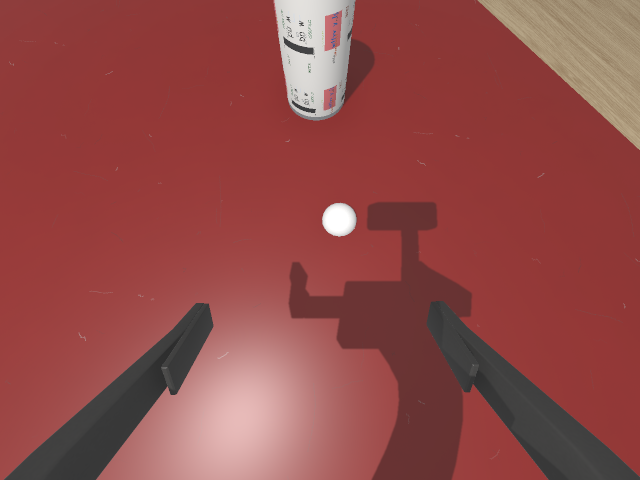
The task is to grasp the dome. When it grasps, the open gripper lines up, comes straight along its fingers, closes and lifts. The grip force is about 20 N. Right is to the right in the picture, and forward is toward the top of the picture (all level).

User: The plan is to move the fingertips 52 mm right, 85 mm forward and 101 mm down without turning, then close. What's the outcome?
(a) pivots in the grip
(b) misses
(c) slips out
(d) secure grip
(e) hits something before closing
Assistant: c
